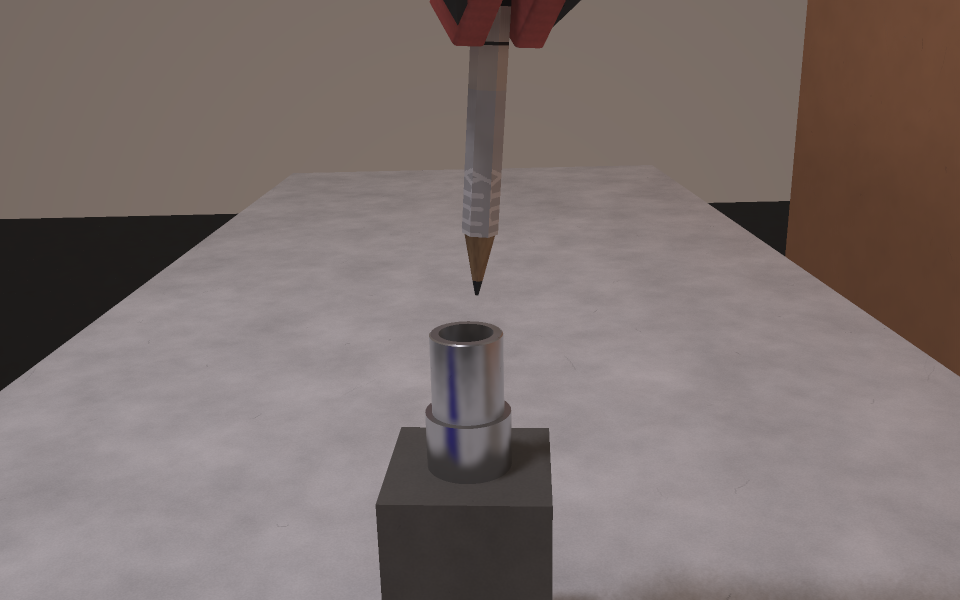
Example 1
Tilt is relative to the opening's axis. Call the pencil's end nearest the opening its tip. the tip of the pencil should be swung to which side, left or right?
right

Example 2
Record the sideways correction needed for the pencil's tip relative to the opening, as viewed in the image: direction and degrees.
Right, 4.0°

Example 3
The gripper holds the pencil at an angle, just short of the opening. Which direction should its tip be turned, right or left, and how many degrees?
Right, 4.0 degrees

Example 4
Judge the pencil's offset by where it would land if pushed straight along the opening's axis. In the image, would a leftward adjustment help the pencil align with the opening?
Yes

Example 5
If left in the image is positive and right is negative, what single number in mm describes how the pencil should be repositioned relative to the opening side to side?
+3.3 mm

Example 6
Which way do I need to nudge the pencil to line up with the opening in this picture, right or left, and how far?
Left, 3.3 mm

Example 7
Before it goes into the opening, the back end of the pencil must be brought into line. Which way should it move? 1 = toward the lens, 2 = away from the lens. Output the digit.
2
